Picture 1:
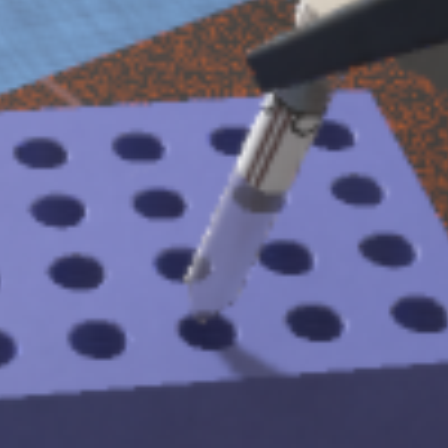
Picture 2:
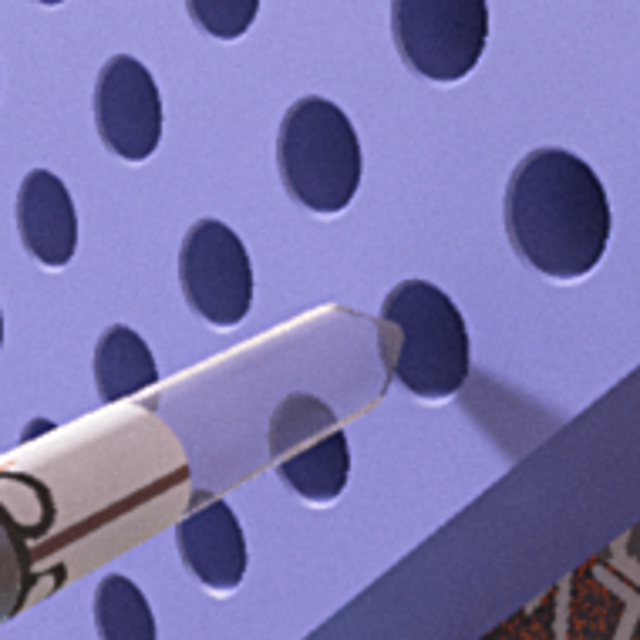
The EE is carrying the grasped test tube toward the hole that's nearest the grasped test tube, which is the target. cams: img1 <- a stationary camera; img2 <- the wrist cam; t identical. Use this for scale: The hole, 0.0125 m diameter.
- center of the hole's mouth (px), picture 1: (208, 330)
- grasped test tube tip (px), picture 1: (198, 317)
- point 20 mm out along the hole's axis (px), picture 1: (215, 255)
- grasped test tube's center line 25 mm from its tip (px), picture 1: (233, 240)
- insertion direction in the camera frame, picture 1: [-0.04, 0.87, 0.49]
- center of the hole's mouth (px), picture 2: (422, 342)
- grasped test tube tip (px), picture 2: (391, 334)
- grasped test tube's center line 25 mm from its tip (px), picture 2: (264, 401)
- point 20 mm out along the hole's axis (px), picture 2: (280, 378)
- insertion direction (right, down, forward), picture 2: [0.74, -0.18, 0.64]
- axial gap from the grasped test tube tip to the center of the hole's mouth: 1.7 mm
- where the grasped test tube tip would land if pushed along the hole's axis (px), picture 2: (402, 332)
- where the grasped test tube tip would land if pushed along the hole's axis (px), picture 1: (197, 324)
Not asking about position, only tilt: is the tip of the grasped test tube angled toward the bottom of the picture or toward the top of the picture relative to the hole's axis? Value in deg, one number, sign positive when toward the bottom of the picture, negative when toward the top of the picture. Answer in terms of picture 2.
-8
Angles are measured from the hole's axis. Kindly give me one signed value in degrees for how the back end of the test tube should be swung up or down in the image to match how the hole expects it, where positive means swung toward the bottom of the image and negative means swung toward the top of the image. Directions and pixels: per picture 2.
-8°
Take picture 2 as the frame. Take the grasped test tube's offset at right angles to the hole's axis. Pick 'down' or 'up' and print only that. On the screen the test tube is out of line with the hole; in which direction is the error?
up
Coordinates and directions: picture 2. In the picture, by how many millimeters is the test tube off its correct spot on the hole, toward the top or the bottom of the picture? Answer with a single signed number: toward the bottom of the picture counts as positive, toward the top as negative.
-1.6 mm
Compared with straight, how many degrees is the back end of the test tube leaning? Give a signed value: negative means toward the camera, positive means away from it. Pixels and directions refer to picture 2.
-14°
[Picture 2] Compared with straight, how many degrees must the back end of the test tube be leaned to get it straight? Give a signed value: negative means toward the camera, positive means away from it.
+14°
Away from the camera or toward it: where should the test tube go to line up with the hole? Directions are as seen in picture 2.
Toward it
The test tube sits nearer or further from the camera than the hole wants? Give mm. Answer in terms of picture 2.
Further, 2.5 mm.
